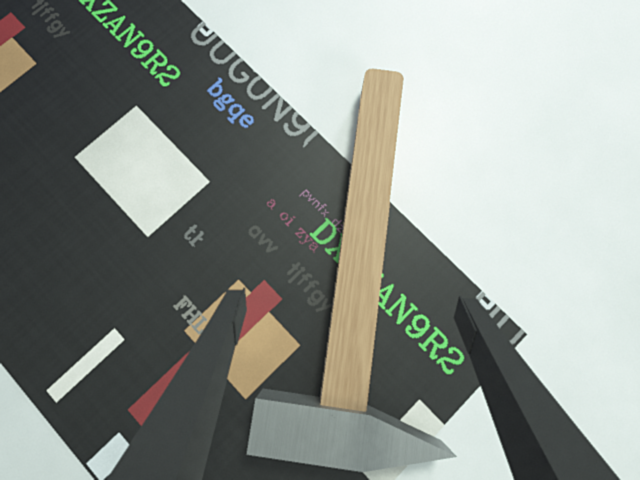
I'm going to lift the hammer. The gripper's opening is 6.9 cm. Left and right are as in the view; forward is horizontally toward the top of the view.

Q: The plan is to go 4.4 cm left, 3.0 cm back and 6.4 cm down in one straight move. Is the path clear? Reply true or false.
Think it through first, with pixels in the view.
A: Path of the gripper's tip: [351, 302] to [247, 369]
Height above the table: 10.5 cm to 4.1 cm
Nothing is in the way.
Answer: true
